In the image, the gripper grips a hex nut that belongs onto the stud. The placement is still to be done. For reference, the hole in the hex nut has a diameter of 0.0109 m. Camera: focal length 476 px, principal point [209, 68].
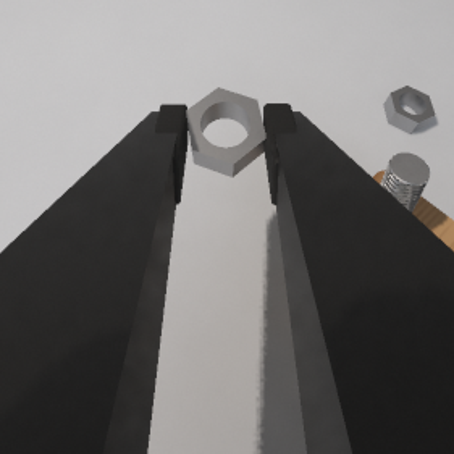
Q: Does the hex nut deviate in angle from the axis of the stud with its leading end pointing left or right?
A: left
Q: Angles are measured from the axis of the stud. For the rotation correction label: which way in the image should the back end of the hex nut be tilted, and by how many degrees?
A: Left, 5°
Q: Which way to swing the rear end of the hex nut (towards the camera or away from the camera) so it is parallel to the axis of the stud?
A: away
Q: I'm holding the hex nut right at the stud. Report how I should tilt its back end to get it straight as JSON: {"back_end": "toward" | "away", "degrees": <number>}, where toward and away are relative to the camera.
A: {"back_end": "away", "degrees": 14}
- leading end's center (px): [225, 139]
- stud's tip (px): [409, 167]
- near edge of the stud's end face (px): [408, 183]
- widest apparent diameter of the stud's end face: 43 px
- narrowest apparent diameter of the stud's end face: 30 px
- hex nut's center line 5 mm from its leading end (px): [225, 130]
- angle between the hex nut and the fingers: 55 degrees
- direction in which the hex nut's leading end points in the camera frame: [0.02, 0.53, 0.85]
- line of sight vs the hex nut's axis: 23 degrees
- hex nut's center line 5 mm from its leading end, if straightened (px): [225, 125]
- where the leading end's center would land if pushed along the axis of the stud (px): [225, 168]
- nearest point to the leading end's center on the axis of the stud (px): [422, 138]
